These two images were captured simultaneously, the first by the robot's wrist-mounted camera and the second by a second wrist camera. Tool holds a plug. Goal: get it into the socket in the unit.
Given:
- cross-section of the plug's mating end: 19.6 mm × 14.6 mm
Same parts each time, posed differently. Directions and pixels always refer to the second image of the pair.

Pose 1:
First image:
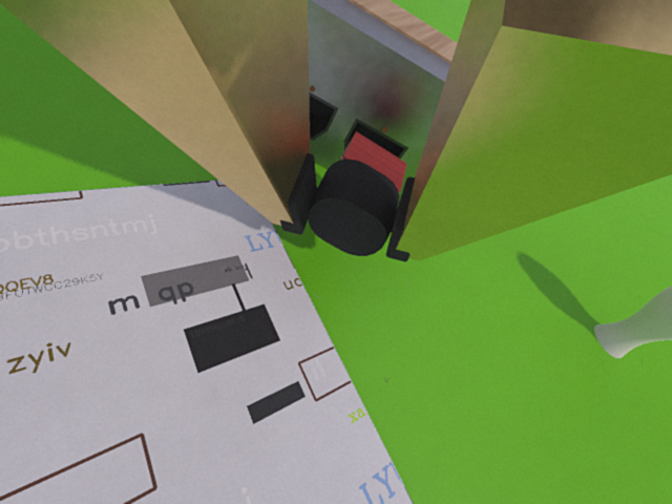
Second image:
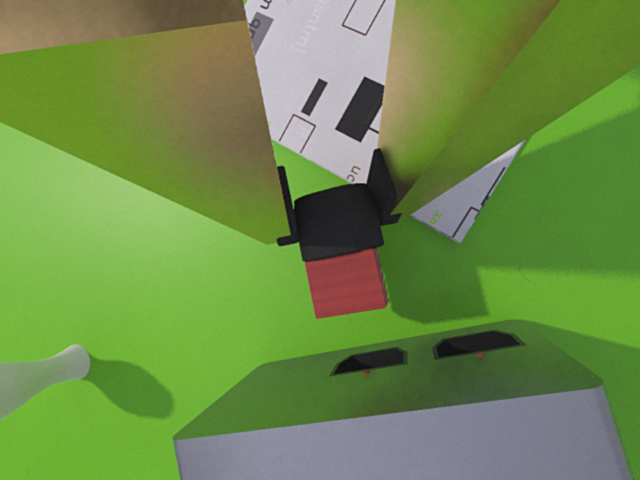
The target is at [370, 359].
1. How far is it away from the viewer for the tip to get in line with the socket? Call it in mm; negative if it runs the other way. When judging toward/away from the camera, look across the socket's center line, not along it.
+5.6
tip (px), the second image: [355, 308]
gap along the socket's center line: 16.6 mm

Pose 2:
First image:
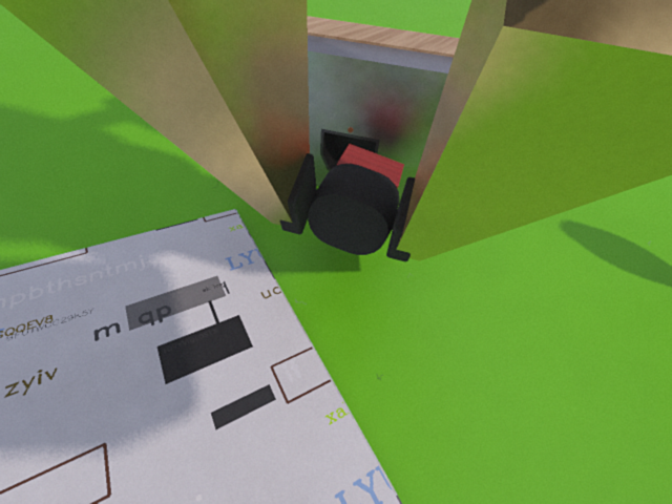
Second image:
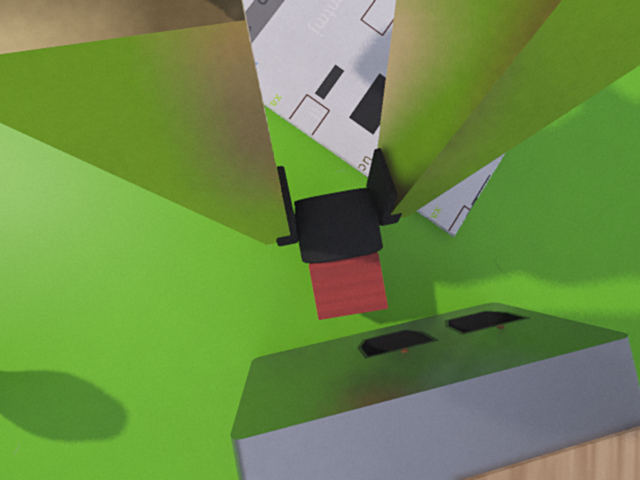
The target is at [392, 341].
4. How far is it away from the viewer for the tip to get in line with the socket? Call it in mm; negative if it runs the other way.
+5.1
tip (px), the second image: [351, 307]
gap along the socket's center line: 13.5 mm

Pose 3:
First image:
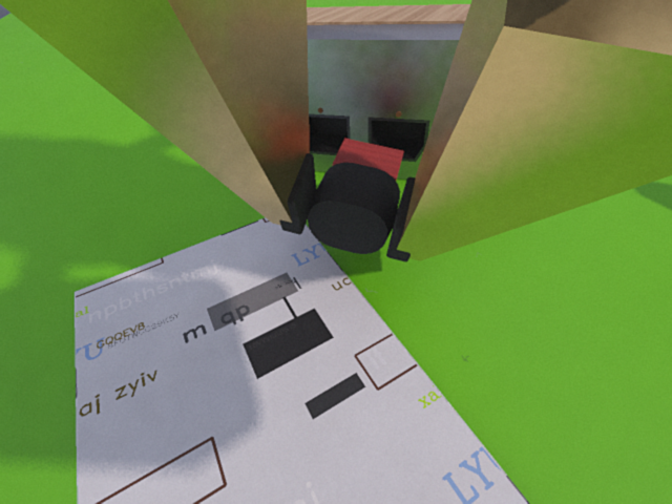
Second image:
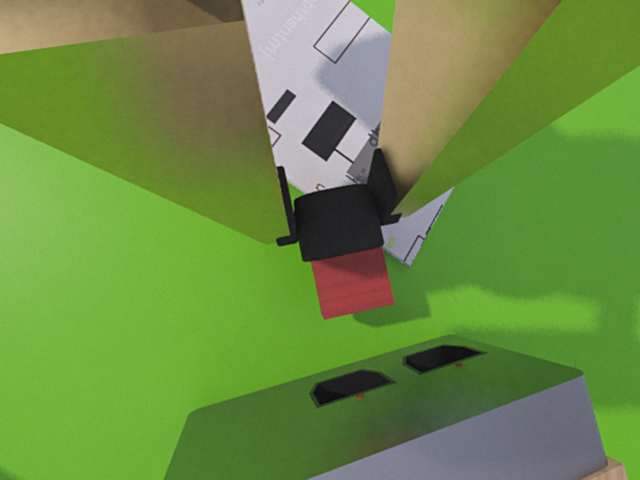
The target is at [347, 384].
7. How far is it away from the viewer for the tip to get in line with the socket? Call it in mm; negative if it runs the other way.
+0.1
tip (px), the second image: [355, 308]
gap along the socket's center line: 20.4 mm

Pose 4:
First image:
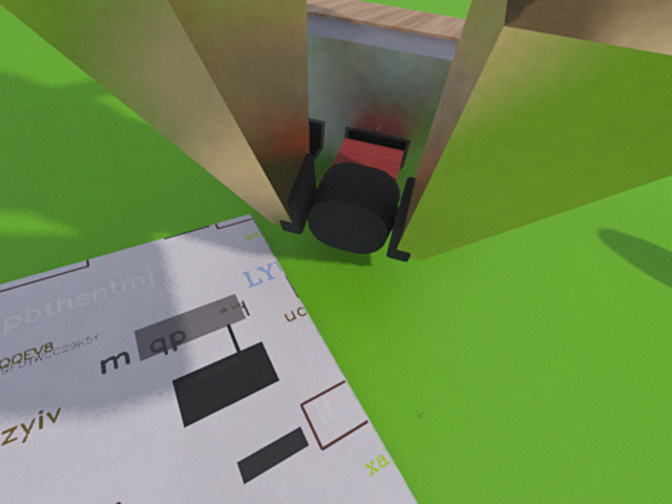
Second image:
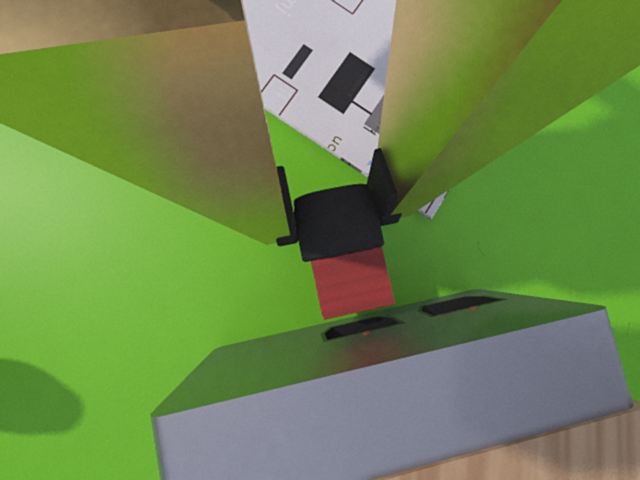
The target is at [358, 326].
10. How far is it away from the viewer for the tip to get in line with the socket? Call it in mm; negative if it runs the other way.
0.0
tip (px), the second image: [355, 308]
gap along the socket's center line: 5.2 mm

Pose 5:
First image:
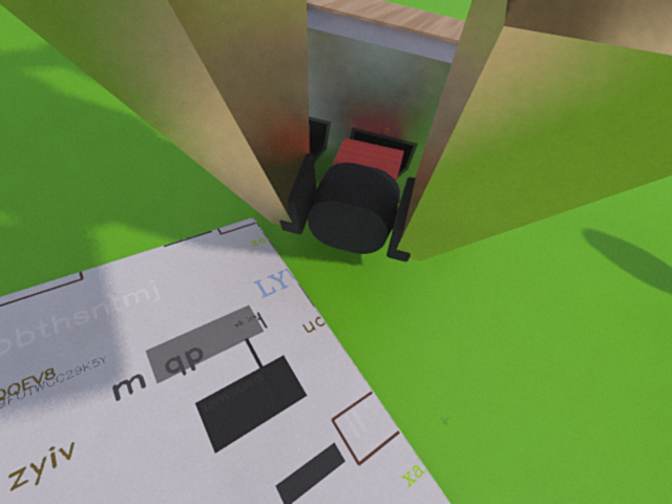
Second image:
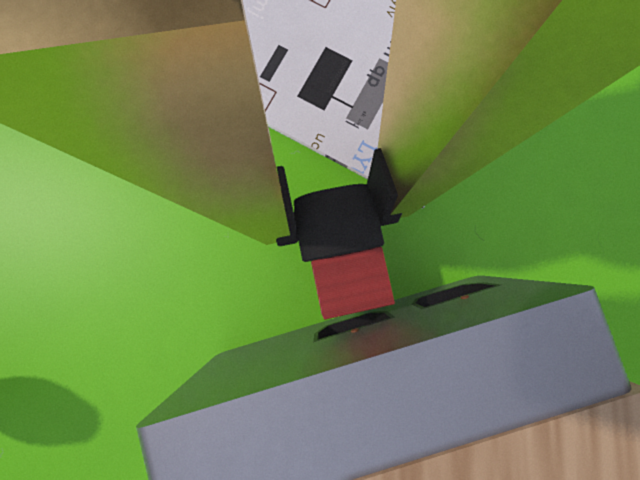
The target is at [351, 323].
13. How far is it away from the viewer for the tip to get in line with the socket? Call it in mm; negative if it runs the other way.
-0.7
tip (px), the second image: [355, 308]
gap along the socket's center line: 3.7 mm

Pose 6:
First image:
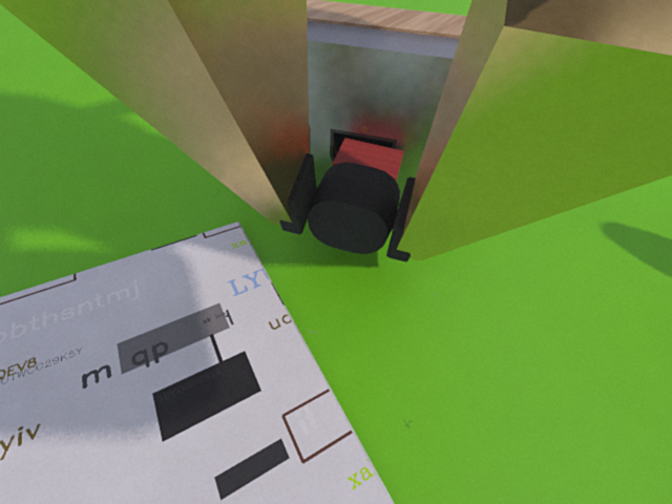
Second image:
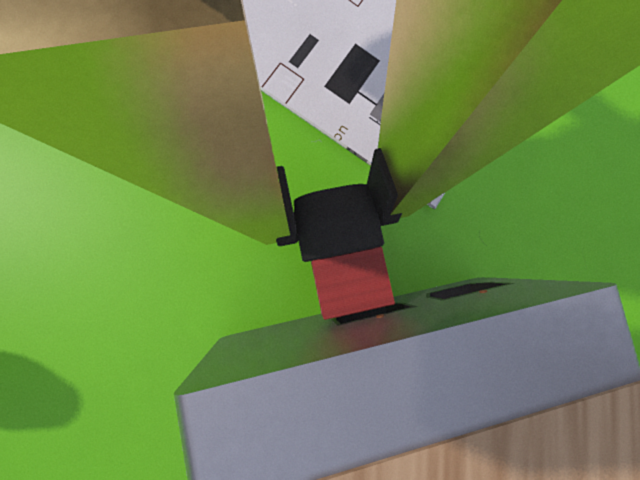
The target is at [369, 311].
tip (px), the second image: [355, 308]
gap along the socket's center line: 1.8 mm
